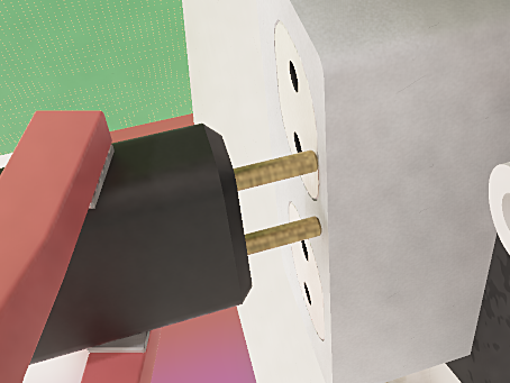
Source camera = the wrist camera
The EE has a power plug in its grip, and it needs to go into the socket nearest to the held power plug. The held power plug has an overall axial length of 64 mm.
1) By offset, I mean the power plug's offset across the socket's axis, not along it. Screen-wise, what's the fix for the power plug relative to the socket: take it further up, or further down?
Take it further up on the screen.
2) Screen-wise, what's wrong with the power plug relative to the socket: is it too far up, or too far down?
It's too far down on the screen.
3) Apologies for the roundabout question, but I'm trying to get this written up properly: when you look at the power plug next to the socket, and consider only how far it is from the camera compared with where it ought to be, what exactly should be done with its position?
Move it farther from the camera
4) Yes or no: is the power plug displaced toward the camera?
Yes
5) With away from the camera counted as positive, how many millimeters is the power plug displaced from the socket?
-3 mm
